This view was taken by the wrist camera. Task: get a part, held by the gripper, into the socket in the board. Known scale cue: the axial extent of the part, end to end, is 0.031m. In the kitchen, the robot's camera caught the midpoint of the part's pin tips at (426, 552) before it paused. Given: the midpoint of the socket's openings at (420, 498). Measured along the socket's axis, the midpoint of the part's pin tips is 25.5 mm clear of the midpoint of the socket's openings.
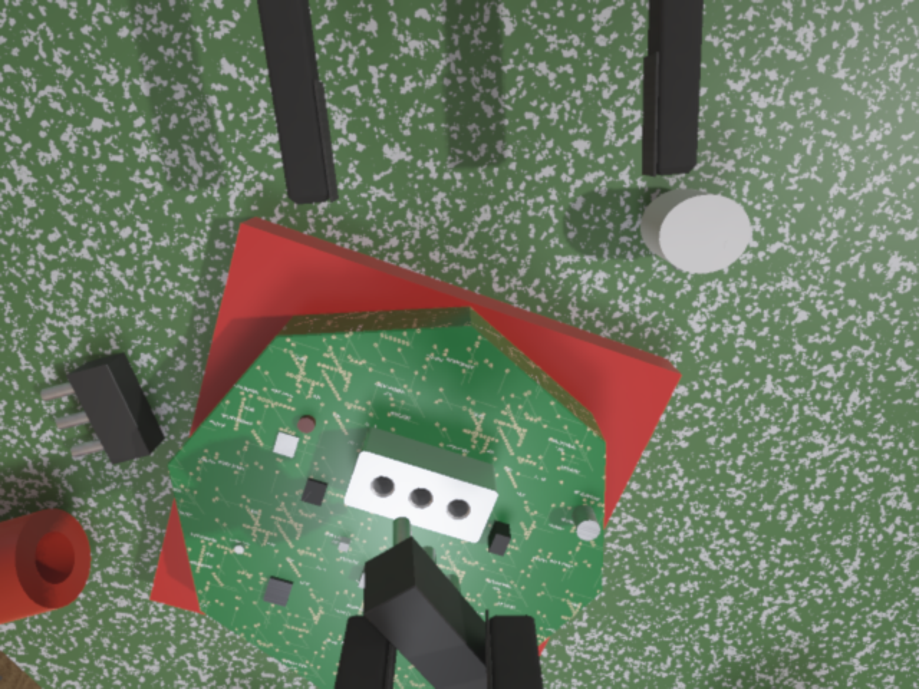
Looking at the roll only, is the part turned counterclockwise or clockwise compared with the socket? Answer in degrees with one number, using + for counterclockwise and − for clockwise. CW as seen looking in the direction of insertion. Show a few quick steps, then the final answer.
Across its leading end, its midline runs from (419, 556) to (433, 549)
Matched to the socket, that would run from (424, 559) to (429, 546)
So it's rolled about 39° clockwise
=> -39

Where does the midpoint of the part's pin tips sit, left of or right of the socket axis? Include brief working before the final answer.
Leading end at (426, 552), socket at (420, 498)
Gap along the axis ≈ 25.5 mm
Pushed straight in, it lands at (430, 499)
Its miss has a component of 9.5 px right
Scale that way ≈ 3.32 px/mm
Offset = 9.5 / 3.32 = 2.9 mm
=> right

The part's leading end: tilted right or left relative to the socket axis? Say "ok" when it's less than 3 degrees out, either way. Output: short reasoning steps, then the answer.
Leading end at (426, 552)
30 mm back along its center line: (435, 647)
If it were straight, that would be at (421, 640)
The difference has a component of 15.2 px right
At about 4.56 px/mm, that's 15.2 / 4.56 = 3.3 mm
Its tail end leans asin(3.3 / 30) = 6° that way, so its leading end points left
=> left

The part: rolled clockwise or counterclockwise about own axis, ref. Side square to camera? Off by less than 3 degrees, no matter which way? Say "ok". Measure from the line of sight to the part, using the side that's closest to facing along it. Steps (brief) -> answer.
Across its leading end, its midline runs from (419, 556) to (433, 549)
Square to the camera, that would run from (418, 553) to (435, 551)
So it's rolled about 28° counterclockwise
=> counterclockwise

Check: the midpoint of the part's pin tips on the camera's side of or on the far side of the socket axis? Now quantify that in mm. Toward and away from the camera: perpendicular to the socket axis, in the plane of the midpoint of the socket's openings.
far side, 0.1 mm

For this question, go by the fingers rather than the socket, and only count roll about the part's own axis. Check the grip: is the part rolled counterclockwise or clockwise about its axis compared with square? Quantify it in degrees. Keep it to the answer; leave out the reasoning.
counterclockwise, 31 degrees

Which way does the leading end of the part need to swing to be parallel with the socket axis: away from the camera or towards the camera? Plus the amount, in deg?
away, 4 degrees

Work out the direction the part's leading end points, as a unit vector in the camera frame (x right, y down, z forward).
[-0.11, -0.39, 0.91]

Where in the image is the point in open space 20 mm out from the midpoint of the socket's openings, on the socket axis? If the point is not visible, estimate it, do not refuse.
(417, 539)

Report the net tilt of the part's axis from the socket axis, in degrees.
7 degrees
